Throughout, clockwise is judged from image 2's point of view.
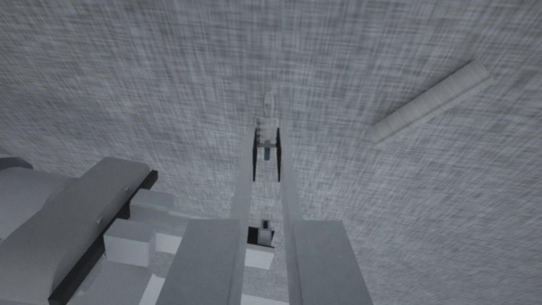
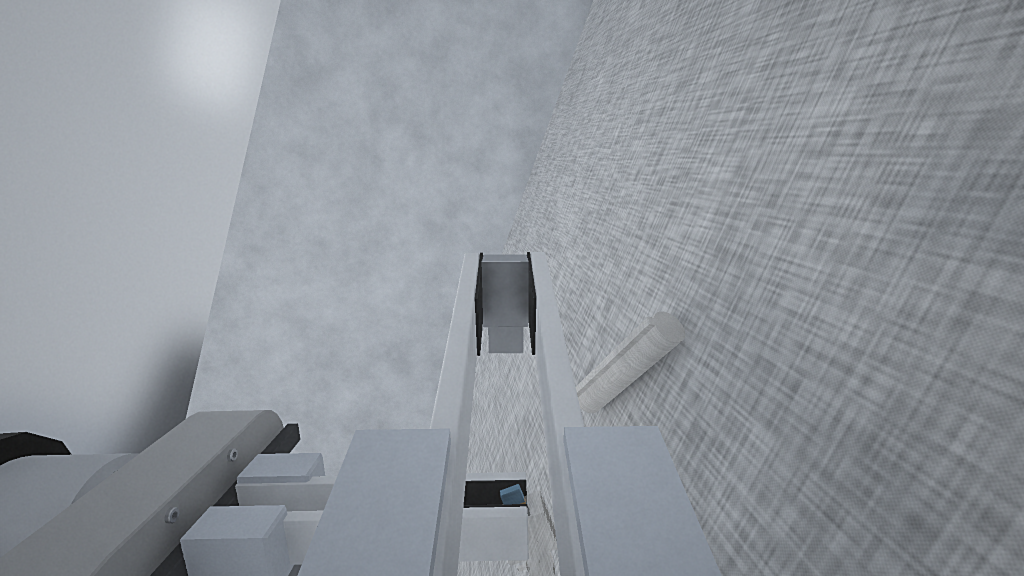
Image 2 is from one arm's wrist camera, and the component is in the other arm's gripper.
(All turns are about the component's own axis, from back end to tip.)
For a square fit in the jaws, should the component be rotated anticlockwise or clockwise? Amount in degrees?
5° clockwise
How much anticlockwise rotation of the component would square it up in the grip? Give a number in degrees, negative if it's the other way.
-5
